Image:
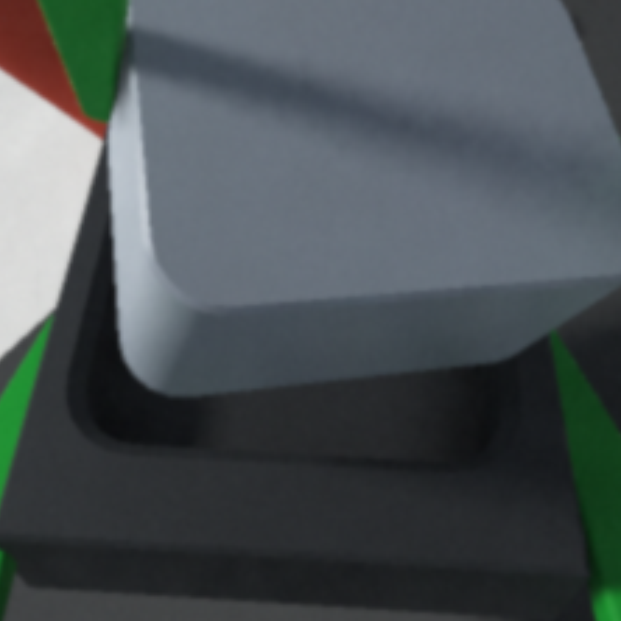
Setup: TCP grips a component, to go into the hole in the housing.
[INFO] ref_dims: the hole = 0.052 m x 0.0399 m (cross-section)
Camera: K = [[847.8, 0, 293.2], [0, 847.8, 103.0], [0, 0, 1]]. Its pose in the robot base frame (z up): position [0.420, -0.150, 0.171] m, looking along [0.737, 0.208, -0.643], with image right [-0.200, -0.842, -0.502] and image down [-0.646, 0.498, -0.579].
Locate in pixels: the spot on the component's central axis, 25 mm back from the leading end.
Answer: [383, 122]

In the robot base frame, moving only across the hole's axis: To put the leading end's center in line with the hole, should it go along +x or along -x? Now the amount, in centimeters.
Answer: -x, 0.25 cm

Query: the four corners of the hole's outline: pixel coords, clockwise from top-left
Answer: [132, 173], [480, 187], [512, 458], [68, 434]

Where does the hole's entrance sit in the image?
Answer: [297, 297]

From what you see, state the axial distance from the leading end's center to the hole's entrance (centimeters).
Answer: 1.20 cm

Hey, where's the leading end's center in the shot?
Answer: [318, 224]

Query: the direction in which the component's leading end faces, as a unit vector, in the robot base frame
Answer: [0.31, 0.63, -0.71]

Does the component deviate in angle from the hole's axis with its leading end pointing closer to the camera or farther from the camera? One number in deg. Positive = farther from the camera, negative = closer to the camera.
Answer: 10.6

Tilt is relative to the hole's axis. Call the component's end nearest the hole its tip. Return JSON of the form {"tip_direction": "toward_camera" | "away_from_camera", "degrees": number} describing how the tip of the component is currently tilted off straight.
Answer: {"tip_direction": "away_from_camera", "degrees": 10.6}

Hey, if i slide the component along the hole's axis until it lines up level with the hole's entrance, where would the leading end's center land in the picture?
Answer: [317, 276]

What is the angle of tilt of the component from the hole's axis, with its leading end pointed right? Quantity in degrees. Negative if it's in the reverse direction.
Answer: -14.4

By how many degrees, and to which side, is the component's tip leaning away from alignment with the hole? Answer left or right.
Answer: 14.4 degrees, left

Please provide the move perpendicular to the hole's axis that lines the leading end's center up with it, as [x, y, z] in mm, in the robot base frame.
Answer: [-2.5, 3.0, 1.5]

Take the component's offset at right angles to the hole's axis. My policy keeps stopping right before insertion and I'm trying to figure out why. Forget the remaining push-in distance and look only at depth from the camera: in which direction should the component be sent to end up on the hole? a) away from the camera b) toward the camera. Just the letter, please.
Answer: b

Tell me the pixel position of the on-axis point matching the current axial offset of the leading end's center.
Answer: [296, 245]

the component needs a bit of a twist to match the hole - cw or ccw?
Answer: cw

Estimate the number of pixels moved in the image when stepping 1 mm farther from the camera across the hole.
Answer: 6.6

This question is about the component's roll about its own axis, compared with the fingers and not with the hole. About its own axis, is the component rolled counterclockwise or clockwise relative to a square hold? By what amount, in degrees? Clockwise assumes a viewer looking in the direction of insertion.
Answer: Counterclockwise, 17.1 degrees

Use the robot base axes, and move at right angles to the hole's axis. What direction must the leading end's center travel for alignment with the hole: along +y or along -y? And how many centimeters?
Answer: +y, 0.30 cm

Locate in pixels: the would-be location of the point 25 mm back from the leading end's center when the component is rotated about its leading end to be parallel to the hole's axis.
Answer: [321, 83]
